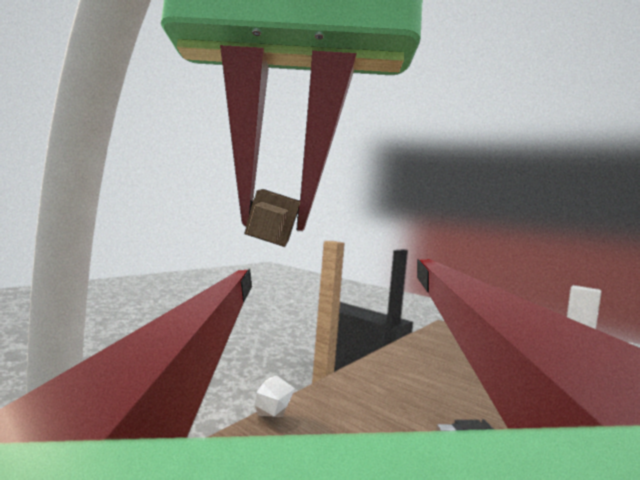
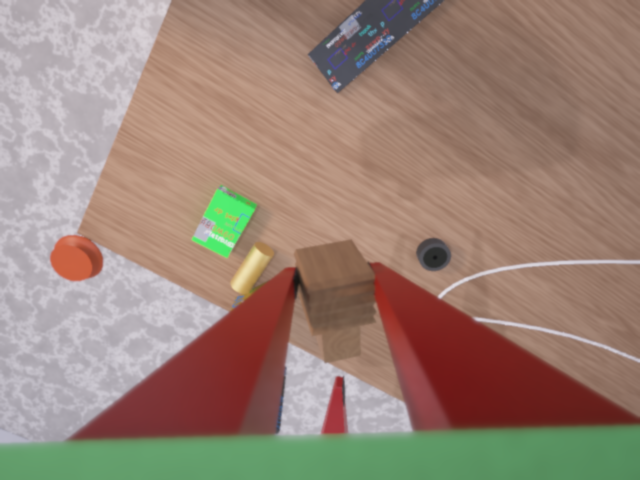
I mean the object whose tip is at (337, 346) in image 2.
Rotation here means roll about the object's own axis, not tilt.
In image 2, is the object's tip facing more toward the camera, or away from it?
away
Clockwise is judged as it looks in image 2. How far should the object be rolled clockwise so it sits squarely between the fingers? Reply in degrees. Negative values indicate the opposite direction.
13
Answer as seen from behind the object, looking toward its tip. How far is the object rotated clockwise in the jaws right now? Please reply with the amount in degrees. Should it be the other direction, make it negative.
-13
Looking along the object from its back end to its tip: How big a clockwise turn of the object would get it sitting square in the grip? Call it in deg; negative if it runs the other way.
13
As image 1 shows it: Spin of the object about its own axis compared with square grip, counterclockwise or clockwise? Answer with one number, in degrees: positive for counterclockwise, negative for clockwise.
-13
